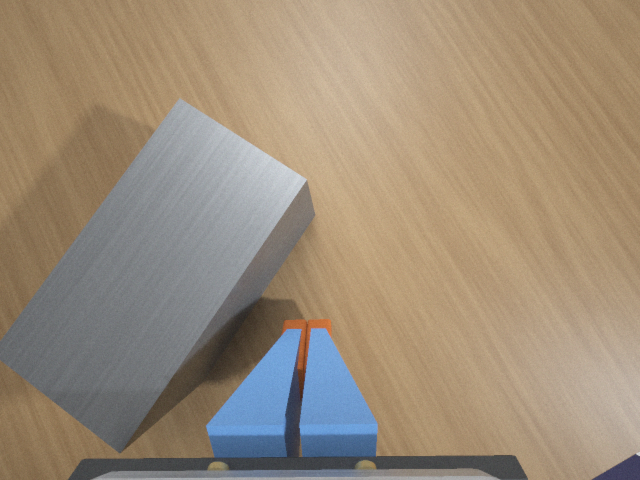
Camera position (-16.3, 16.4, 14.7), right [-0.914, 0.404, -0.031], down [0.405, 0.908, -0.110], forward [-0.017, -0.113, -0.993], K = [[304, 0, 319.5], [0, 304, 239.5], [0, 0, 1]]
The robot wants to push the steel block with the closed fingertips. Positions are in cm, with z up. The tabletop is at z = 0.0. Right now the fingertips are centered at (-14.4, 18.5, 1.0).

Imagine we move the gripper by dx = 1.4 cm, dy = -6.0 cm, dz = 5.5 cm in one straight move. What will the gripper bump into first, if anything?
The steel block

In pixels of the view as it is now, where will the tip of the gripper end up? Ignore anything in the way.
(163, 193)

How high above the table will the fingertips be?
6.5 cm
